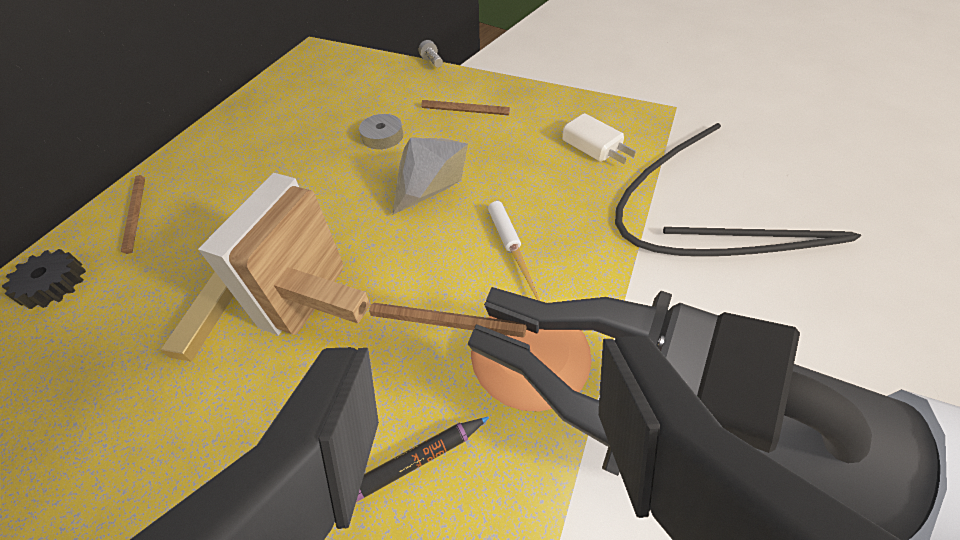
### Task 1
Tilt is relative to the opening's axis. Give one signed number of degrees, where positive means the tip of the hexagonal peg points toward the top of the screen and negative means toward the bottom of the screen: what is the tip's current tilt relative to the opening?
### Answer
-9
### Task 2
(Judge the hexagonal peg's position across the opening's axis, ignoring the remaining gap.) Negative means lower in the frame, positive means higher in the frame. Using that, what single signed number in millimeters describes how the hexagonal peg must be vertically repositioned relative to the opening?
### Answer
-1.1 mm
